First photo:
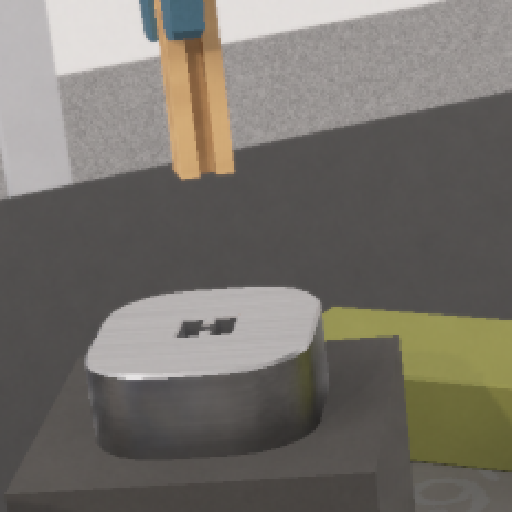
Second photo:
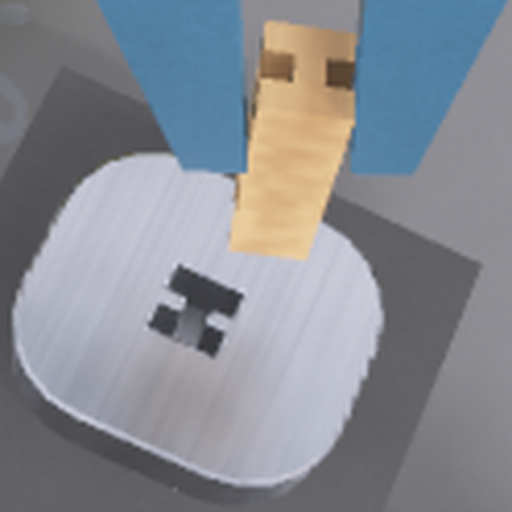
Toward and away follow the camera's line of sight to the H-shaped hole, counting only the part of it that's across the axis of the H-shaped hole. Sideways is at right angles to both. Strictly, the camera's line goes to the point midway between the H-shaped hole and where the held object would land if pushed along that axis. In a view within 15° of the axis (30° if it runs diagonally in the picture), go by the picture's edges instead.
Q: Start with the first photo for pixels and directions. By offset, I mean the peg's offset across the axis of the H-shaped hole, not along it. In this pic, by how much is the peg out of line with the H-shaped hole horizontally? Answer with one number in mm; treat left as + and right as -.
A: -3 mm
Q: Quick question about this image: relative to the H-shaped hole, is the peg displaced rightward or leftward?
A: It's displaced rightward.
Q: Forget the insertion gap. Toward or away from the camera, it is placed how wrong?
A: Too much toward the camera
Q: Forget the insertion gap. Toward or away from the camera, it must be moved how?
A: Away from the camera
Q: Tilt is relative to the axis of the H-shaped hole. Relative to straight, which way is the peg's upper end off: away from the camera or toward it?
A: Its upper end is off away from the camera.
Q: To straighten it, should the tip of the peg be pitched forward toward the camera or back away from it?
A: The tip should be pitched back away from the camera.
